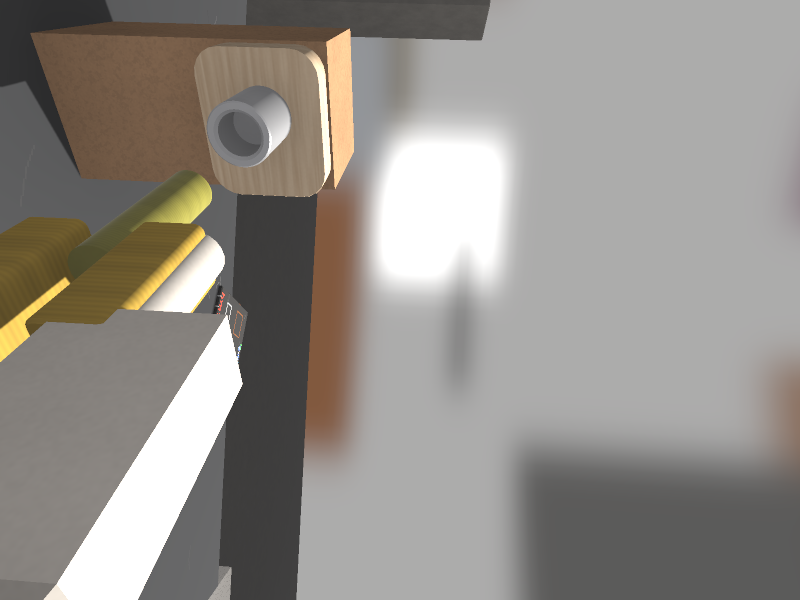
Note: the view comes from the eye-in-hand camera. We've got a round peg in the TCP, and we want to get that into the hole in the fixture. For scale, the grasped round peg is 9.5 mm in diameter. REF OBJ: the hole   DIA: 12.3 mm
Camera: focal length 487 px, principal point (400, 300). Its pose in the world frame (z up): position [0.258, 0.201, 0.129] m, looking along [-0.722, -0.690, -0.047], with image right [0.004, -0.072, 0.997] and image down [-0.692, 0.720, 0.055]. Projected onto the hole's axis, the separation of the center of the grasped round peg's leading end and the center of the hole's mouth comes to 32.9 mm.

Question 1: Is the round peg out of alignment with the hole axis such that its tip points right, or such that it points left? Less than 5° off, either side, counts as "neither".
neither
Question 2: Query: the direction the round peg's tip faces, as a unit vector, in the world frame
[-0.22, -0.98, 0.00]
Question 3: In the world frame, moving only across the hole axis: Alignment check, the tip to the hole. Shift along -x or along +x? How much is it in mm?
+x, 3.3 mm
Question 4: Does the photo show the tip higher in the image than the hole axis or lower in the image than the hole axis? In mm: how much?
lower, 3.4 mm
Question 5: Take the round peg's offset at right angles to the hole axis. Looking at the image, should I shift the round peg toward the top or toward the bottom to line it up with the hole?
Shift it toward the top of the image.
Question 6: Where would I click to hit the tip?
(191, 190)
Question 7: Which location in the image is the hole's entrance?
(238, 135)
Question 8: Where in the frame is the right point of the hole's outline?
(260, 136)
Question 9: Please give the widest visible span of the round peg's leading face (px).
46 px
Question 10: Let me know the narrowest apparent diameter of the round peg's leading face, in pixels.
35 px
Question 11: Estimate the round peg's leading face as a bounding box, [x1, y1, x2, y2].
[170, 170, 212, 210]
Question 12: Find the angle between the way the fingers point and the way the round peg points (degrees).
0°
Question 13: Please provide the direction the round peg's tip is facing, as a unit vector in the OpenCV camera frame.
[0.07, -0.55, 0.83]
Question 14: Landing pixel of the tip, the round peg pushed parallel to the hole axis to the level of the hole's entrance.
(241, 147)
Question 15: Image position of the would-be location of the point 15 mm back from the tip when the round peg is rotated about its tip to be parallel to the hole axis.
(159, 218)
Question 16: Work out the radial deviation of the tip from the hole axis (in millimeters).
3.4 mm
